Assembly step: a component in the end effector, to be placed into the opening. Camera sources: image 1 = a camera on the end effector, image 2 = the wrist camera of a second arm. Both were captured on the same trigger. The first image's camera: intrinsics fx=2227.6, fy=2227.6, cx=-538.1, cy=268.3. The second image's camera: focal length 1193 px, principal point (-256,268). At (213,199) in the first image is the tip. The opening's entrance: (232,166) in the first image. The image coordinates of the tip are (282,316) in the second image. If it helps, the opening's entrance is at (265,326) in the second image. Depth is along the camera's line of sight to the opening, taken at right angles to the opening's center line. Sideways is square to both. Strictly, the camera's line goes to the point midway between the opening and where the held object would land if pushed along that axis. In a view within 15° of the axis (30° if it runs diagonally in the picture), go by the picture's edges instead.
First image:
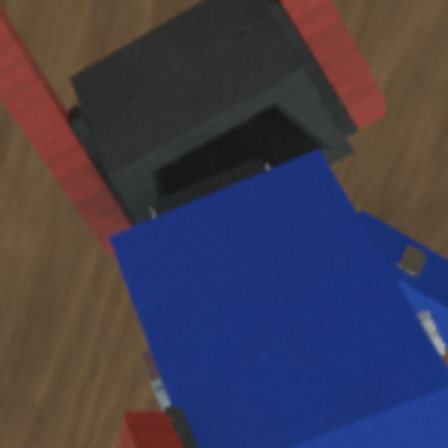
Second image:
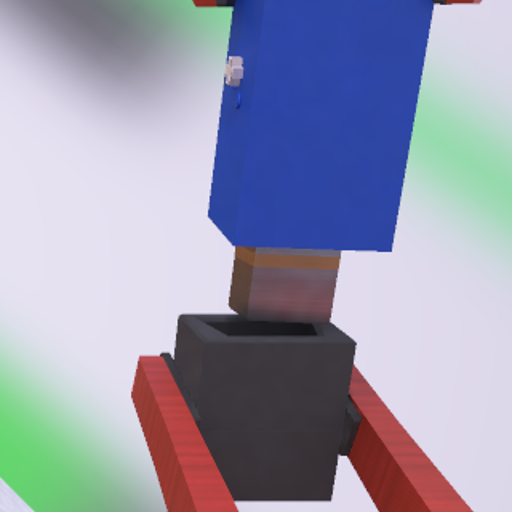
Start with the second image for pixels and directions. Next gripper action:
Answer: Turn the component 7° counterclockwise, as seen from its back end. Shift the component 2.0 mm left and 2.8 mm towards the camera. Then slide it straight in.
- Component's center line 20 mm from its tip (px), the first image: (262,303)
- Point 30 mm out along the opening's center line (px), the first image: (314,325)
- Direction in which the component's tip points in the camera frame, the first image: [0.08, -0.48, 0.87]
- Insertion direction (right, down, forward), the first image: [0.08, -0.48, 0.87]
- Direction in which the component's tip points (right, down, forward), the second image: [0.00, 0.95, 0.31]
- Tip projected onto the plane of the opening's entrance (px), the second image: (282,321)
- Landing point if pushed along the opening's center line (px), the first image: (211,195)
